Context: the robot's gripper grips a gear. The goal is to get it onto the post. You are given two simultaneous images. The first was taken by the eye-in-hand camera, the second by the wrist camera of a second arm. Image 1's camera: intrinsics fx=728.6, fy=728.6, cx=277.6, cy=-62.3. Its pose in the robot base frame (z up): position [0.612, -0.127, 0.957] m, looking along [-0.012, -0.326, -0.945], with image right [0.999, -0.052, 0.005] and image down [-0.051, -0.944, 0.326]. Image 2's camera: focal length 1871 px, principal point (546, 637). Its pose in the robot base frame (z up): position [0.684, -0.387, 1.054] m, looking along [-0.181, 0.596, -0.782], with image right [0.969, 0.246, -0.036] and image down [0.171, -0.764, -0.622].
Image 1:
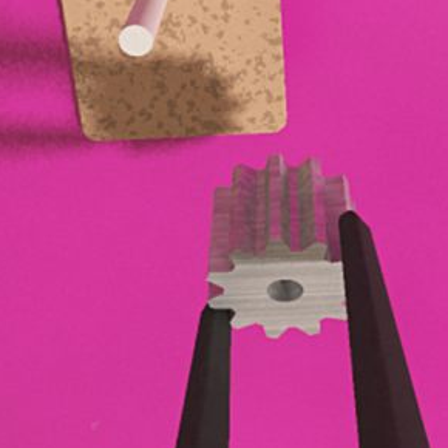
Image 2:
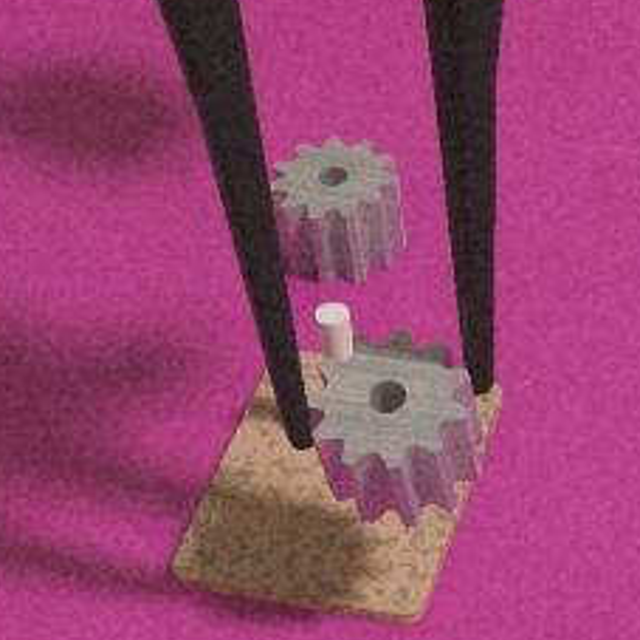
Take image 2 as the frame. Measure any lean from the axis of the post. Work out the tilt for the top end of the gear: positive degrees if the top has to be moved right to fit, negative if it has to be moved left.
+5°

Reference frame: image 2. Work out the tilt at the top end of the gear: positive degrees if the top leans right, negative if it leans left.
-5°

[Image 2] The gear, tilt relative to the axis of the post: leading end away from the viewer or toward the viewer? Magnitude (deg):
10° away

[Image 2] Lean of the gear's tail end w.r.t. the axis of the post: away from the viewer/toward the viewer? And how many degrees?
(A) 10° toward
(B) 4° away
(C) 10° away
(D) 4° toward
A

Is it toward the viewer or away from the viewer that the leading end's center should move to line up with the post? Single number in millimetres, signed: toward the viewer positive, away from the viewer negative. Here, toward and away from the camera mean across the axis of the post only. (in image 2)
-36.4

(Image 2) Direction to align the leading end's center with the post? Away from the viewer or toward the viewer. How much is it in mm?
36.4 mm away
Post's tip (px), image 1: (135, 40)
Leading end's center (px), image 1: (283, 204)
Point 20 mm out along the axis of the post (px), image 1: (108, 110)
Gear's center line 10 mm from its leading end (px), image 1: (284, 256)
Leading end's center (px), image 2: (404, 458)
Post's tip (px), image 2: (332, 313)
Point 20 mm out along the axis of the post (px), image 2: (315, 212)
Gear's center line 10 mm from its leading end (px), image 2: (393, 420)
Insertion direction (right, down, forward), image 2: [0.04, 0.62, 0.78]
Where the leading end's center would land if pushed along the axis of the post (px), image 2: (406, 470)
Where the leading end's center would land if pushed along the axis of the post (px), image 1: (283, 194)

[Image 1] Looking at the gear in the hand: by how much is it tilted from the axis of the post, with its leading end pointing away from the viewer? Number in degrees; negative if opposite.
-11

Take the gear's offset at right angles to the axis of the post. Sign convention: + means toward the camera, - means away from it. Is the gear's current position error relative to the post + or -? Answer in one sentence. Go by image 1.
The error is -.

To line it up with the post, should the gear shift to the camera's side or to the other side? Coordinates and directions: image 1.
the camera's side
